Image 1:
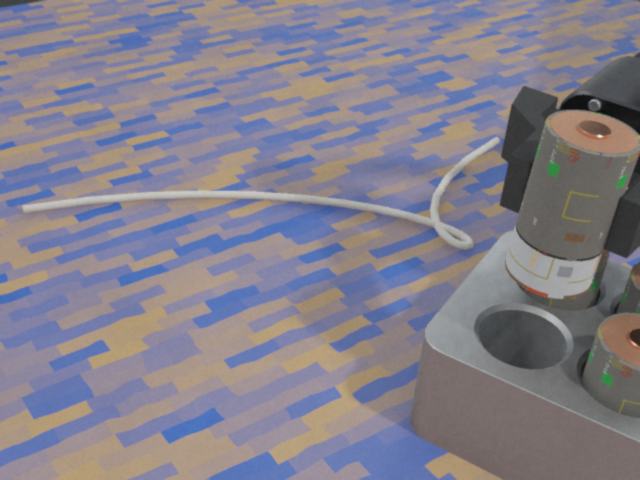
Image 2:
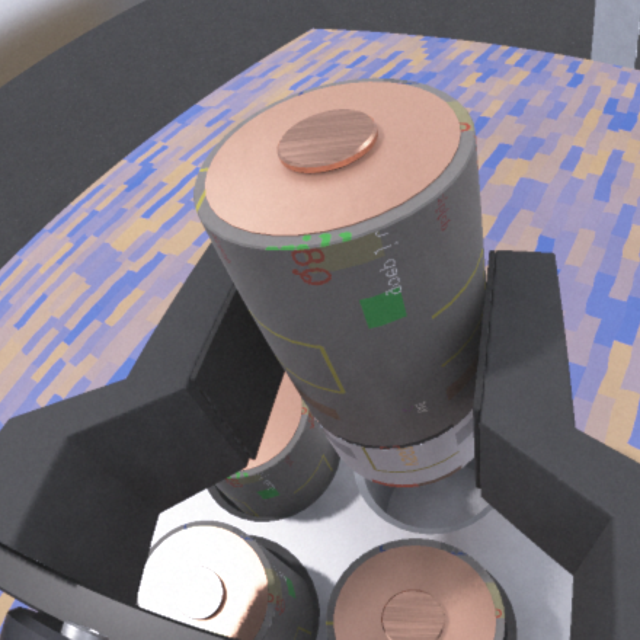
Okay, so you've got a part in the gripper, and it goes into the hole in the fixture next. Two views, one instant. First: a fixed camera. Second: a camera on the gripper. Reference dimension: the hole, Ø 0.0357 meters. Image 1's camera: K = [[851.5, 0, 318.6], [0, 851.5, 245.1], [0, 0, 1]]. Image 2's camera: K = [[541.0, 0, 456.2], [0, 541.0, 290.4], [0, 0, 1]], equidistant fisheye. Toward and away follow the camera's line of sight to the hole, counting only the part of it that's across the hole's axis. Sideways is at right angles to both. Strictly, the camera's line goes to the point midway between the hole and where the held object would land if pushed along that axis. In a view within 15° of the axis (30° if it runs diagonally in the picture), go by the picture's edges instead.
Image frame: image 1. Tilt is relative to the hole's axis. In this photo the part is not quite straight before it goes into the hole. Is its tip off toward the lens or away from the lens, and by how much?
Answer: Toward the lens, 2°
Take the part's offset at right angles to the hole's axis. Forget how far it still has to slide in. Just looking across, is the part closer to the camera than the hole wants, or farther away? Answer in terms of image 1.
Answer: farther away
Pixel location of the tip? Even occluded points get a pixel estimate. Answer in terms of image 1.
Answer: (547, 272)
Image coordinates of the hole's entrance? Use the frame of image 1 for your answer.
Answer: (523, 334)
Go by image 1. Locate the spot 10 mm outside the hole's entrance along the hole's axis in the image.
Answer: (528, 316)
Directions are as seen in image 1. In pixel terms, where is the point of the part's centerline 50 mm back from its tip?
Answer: (584, 159)
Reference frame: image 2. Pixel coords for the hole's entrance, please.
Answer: (432, 458)
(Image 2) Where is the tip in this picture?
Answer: (409, 409)
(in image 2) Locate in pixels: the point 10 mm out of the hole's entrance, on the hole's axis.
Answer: (429, 440)
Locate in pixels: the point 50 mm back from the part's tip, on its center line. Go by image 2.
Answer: (348, 216)
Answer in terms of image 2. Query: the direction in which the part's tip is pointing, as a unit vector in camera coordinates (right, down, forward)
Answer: [0.08, 0.65, 0.75]
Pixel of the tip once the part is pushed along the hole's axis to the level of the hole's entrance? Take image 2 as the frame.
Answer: (423, 472)
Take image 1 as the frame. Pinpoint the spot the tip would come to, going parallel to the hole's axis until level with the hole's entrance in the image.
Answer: (531, 331)
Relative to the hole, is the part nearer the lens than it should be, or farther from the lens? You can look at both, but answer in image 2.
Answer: Nearer
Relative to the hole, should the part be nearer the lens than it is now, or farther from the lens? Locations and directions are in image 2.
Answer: Farther
